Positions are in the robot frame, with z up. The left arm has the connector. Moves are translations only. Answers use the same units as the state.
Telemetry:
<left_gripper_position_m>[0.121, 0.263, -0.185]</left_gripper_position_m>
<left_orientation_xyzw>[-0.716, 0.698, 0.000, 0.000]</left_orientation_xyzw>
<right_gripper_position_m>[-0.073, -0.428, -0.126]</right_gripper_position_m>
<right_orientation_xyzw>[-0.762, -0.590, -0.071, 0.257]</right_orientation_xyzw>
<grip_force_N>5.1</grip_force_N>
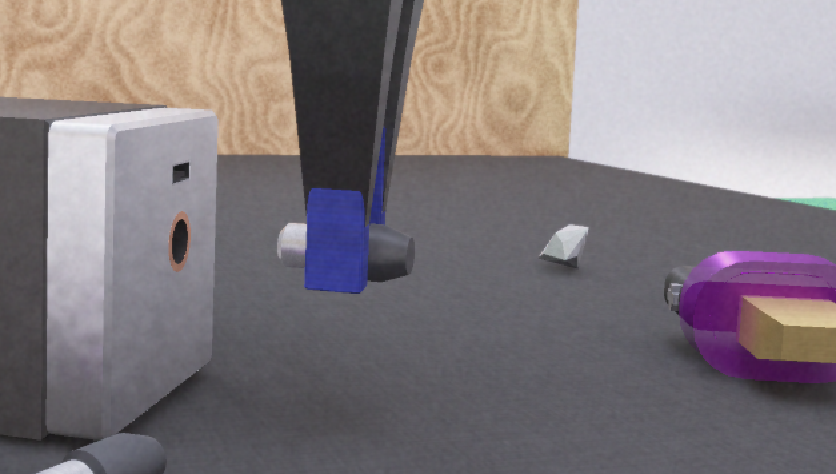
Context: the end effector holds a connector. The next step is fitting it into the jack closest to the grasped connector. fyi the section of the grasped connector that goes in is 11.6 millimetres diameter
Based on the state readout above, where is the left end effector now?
[0.121, 0.263, -0.185]
